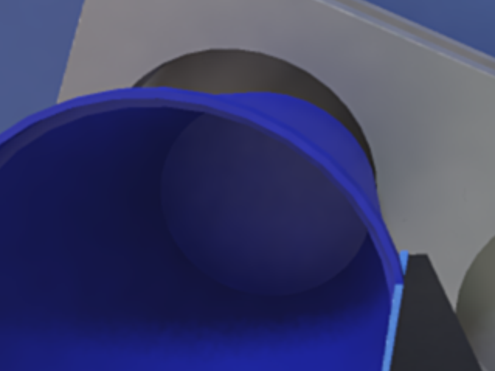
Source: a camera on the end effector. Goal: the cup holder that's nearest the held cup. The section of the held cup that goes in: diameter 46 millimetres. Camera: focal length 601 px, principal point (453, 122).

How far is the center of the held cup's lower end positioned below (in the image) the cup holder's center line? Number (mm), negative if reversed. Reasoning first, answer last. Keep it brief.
Leading end at (268, 199), cup holder at (240, 184)
Gap along the axis ≈ 2.4 mm
Pushed straight in, it lands at (271, 194)
Its miss has a component of 10.6 px down in the image
Scale that way ≈ 4.35 px/mm
Offset = 10.6 / 4.35 = 2.4 mm
=> 2.4
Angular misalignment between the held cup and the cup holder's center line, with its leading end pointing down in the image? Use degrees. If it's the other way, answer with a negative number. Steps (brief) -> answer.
Leading end at (268, 199)
30 mm back along its center line: (216, 265)
If it were straight, that would be at (217, 273)
The difference has a component of 7.7 px up in the image
At about 5.51 px/mm, that's 7.7 / 5.51 = 1.4 mm
Its back end leans asin(1.4 / 30) = 3° that way, so its leading end points down in the image
=> 3
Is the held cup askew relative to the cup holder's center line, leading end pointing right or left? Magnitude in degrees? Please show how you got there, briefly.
Leading end at (268, 199)
30 mm back along its center line: (216, 265)
If it were straight, that would be at (217, 273)
The difference has a component of 0.1 px right
At about 6.17 px/mm, that's 0.1 / 6.17 = 0.0 mm
Its back end leans asin(0.0 / 30) = 0° that way
=> 0 degrees
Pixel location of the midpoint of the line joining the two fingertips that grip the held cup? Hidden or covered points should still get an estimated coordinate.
(199, 287)
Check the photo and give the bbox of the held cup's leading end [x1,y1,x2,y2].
[158, 92, 377, 297]
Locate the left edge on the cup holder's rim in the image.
(102, 185)
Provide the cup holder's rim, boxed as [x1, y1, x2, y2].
[101, 48, 376, 303]
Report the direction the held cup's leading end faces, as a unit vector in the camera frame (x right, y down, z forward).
[-0.02, -0.24, 0.97]
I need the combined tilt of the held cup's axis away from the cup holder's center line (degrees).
3
